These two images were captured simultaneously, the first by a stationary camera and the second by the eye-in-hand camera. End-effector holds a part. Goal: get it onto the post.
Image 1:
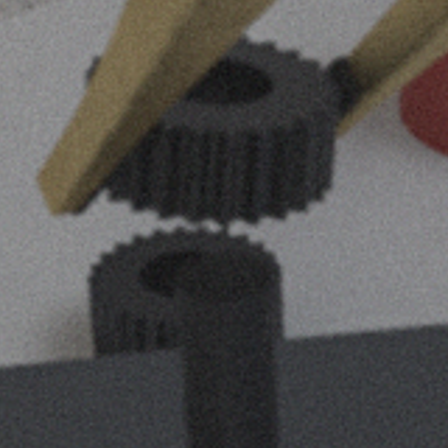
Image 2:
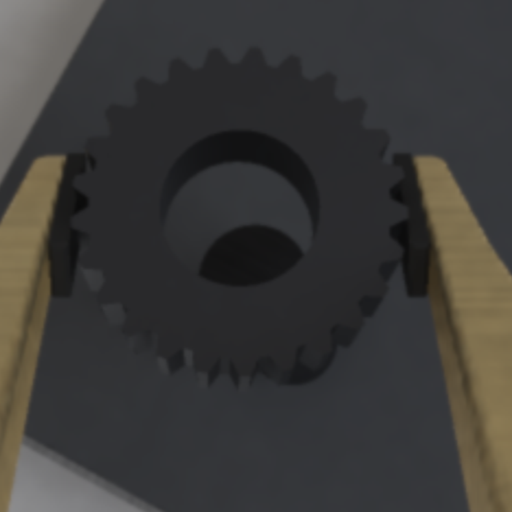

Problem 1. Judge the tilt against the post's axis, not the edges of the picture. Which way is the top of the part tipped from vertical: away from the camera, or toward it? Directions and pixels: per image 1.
away

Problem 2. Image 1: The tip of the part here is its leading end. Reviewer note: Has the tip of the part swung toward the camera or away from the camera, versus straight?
The tip has swung 4° toward the camera.

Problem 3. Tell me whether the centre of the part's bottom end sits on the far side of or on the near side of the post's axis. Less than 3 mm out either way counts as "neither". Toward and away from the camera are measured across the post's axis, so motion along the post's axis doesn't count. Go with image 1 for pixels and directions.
neither

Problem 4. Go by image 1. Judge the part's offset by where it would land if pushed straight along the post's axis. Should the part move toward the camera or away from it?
toward
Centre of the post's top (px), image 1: (223, 276)
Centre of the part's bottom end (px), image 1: (208, 172)
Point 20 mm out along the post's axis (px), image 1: (214, 115)
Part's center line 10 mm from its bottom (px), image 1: (213, 87)
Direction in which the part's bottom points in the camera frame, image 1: [-0.11, 0.86, 0.49]
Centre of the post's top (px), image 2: (253, 279)
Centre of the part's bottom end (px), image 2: (238, 234)
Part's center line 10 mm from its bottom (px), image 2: (239, 209)
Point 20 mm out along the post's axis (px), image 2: (226, 237)
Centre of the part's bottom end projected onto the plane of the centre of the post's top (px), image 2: (253, 260)
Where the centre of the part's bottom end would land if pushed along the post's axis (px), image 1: (214, 270)

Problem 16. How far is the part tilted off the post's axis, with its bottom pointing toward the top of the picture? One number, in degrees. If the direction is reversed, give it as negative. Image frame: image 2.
0
